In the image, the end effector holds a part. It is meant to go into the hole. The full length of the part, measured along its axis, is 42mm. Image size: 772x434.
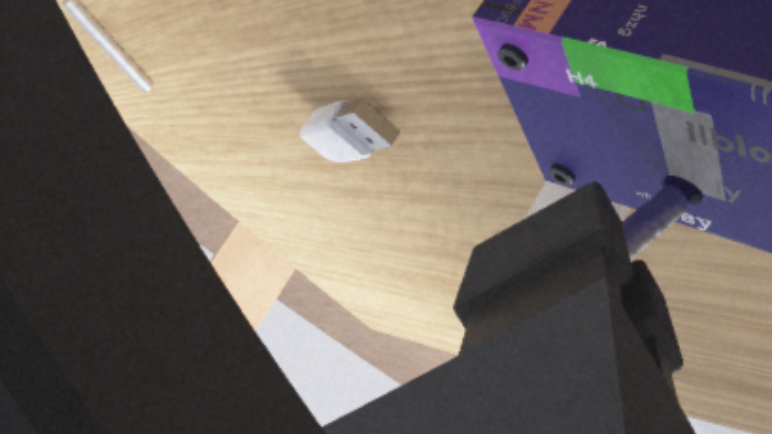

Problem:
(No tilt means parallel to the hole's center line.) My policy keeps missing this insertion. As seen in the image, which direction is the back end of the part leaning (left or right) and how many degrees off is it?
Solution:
Left, 18 degrees

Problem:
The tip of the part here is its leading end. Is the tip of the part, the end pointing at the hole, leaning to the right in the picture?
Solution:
Yes

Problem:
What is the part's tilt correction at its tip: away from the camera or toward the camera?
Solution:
The tip needs 12° toward the camera.
